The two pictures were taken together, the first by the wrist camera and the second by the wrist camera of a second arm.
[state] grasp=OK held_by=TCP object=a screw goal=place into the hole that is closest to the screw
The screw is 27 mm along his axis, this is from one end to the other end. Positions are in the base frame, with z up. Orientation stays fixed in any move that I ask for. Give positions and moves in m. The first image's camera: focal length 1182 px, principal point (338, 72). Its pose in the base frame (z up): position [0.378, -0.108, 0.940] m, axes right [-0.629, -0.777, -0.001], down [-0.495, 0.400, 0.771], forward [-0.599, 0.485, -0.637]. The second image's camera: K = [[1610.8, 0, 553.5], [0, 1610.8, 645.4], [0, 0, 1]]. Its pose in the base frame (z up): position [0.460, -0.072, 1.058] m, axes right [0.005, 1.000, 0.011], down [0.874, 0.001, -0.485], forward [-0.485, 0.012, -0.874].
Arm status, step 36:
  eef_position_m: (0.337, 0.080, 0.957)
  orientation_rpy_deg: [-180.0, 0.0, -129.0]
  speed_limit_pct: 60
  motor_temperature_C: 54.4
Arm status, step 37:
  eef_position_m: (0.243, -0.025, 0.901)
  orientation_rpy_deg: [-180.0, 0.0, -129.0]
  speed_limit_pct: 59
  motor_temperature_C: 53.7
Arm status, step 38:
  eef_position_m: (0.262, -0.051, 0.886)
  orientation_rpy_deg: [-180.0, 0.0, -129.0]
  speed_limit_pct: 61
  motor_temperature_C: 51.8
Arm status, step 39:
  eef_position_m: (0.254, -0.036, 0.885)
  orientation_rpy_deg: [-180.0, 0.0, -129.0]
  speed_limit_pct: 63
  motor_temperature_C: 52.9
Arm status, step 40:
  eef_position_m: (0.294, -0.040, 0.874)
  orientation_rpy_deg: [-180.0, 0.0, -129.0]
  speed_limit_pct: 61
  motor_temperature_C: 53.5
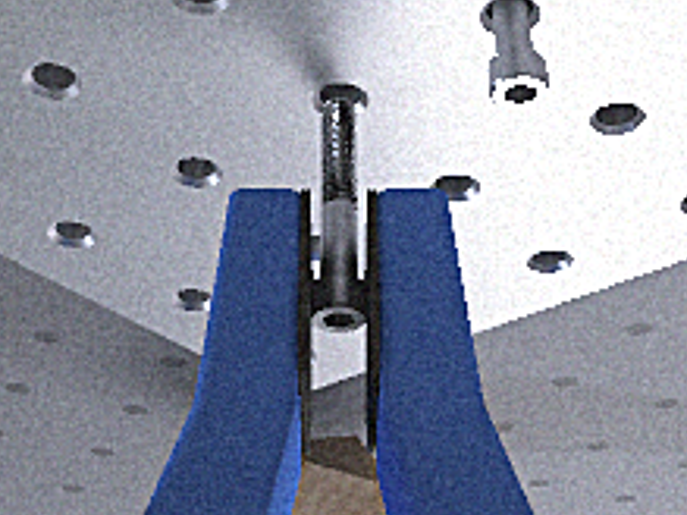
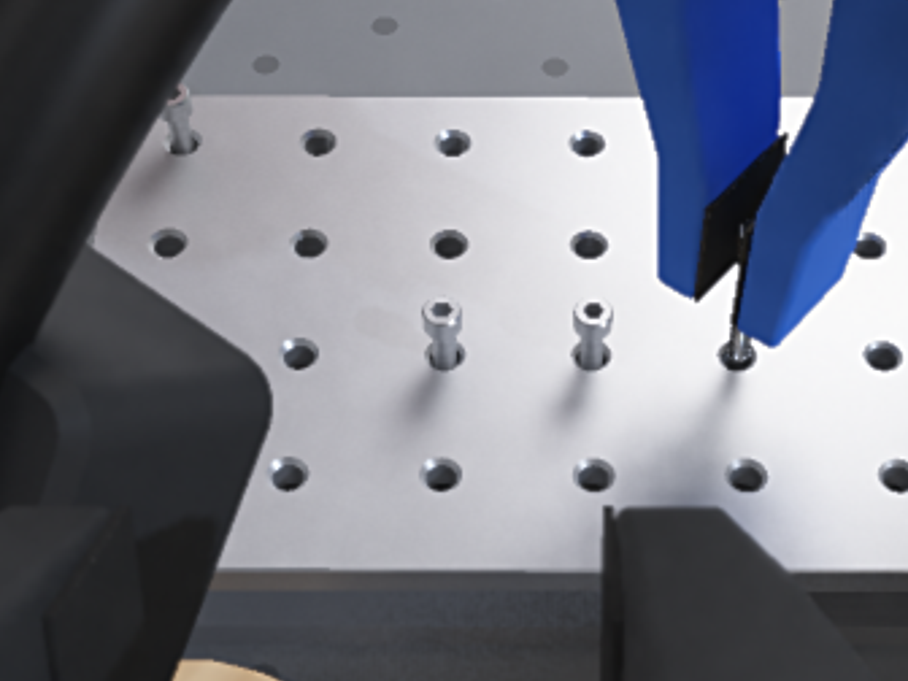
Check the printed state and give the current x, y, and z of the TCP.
(0.294, -0.040, 0.874)
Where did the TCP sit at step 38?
(0.262, -0.051, 0.886)
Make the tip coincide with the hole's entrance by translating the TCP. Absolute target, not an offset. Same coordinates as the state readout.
(0.294, -0.040, 0.873)
